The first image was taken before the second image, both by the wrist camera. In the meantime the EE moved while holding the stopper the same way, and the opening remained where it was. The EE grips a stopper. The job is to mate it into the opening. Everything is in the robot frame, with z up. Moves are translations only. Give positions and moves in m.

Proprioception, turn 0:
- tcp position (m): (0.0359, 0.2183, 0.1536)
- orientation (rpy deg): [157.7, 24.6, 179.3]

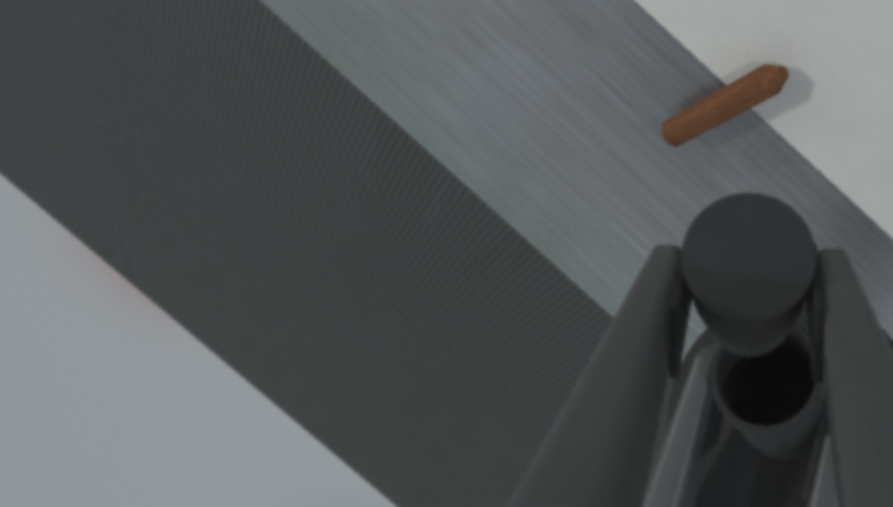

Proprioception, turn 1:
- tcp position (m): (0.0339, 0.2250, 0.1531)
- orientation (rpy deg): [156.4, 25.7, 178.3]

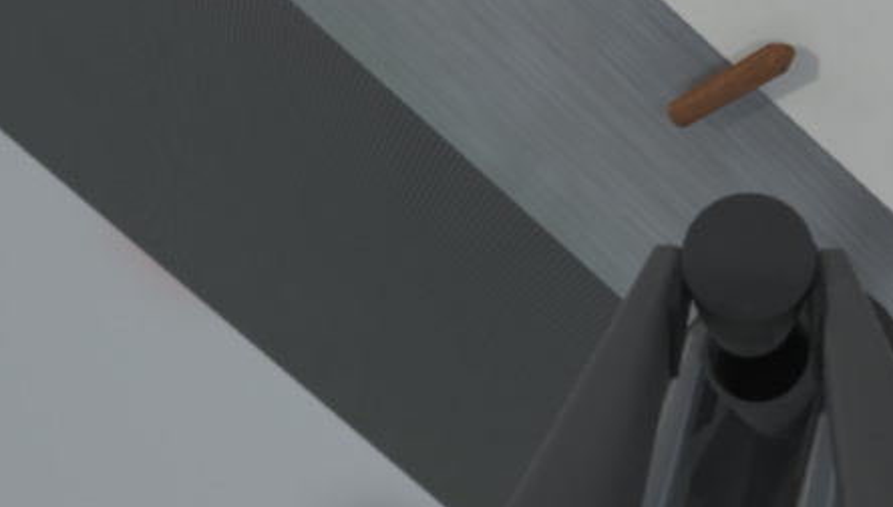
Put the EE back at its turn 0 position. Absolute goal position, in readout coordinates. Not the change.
(0.0359, 0.2183, 0.1536)
